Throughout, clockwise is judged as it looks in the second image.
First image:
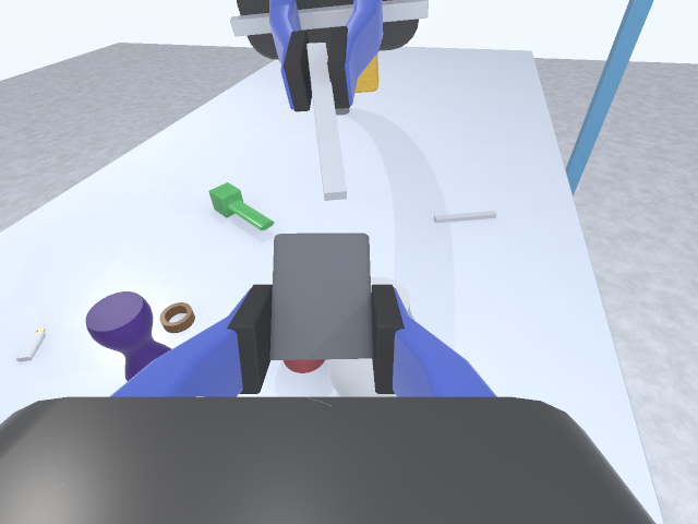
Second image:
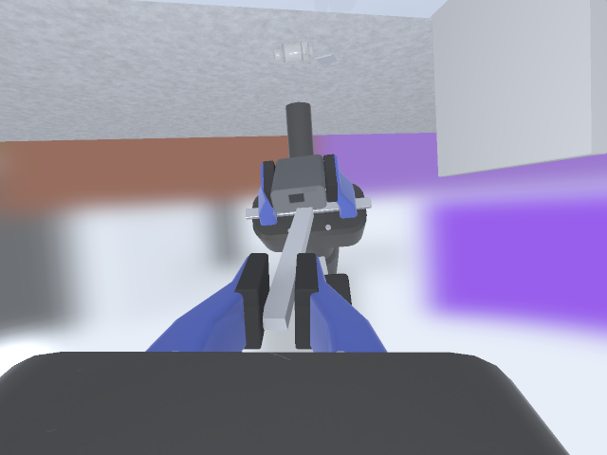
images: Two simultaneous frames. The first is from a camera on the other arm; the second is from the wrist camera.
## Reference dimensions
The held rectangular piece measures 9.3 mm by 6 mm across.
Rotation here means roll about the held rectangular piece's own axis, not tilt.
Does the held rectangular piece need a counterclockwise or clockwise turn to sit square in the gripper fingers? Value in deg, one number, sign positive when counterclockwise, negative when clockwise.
-8

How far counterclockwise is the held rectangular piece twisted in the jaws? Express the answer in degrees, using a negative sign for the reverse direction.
+8
